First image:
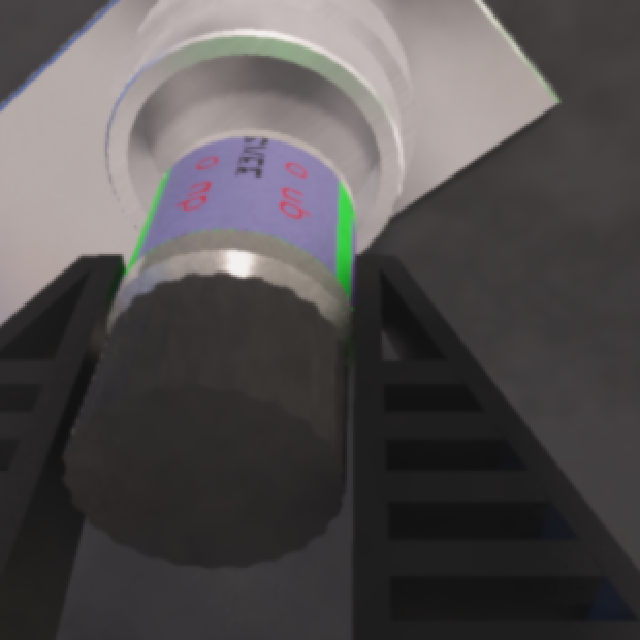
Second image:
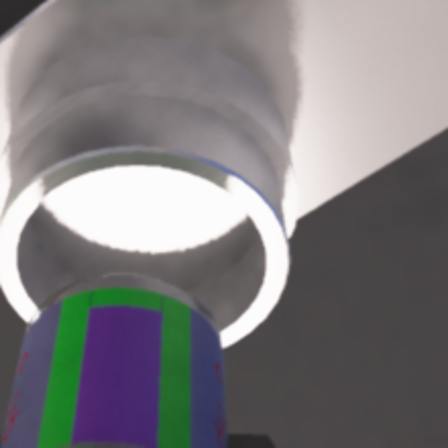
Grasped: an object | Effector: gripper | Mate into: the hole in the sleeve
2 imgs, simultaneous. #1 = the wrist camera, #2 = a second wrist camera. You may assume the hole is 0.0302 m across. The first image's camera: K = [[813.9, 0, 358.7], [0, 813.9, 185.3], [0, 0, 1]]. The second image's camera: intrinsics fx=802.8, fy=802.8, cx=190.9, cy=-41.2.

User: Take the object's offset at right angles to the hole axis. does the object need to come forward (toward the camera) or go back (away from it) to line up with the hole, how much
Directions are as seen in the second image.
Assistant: forward, 0.8 mm
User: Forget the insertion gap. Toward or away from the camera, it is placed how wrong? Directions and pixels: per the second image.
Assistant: Too far away from the camera
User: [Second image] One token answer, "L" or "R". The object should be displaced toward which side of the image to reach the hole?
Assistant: R
